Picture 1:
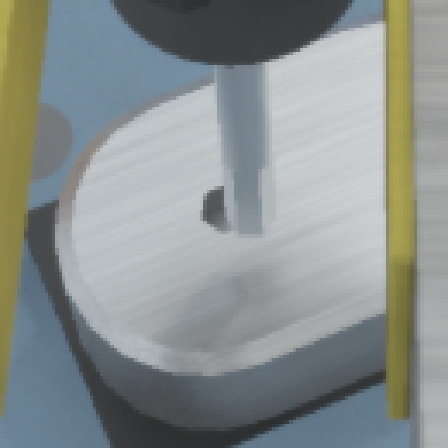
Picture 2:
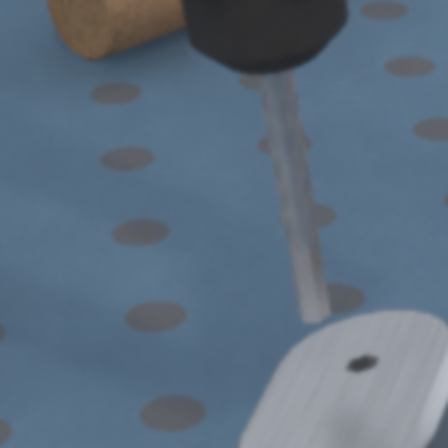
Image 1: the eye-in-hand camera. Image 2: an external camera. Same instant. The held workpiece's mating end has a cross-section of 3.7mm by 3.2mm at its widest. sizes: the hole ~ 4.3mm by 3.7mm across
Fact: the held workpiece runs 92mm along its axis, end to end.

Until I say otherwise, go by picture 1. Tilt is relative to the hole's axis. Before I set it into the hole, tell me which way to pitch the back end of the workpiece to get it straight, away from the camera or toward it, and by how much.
Toward the camera by 8°
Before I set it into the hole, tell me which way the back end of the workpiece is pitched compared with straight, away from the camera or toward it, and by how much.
Away from the camera by 8°
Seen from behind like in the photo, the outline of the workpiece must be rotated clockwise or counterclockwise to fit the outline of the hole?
counterclockwise
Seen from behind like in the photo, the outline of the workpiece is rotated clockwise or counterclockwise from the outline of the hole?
clockwise
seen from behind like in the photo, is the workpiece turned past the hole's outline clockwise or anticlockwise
clockwise
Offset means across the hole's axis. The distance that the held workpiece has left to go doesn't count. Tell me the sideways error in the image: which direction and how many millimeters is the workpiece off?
Right, 1.7 mm
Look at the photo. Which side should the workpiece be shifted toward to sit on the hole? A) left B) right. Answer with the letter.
A
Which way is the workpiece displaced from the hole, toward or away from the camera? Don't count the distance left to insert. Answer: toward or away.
toward
